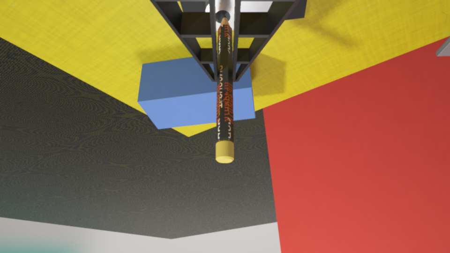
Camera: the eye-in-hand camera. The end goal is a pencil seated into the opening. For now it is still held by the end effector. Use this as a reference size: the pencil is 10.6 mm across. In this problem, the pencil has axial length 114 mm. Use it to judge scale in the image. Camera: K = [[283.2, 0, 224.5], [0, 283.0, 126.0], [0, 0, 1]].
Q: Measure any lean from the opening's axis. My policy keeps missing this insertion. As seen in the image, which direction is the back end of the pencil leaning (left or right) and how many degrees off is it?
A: Left, 3 degrees
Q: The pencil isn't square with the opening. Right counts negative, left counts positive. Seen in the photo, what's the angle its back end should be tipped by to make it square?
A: -3°
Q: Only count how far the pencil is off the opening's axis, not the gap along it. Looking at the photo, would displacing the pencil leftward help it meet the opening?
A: Yes
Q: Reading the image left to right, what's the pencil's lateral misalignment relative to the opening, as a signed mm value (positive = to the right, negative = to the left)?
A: +1.9 mm
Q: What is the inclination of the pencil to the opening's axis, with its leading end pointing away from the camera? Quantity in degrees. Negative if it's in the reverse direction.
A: -4
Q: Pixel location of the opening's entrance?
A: (222, 17)
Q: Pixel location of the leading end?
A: (224, 15)
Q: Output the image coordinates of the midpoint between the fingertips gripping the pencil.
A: (224, 78)
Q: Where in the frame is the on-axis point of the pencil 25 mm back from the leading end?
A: (224, 41)
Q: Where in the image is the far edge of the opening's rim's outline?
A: (222, 23)
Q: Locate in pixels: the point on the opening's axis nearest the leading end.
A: (222, 17)
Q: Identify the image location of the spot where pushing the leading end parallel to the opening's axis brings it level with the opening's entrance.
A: (224, 15)
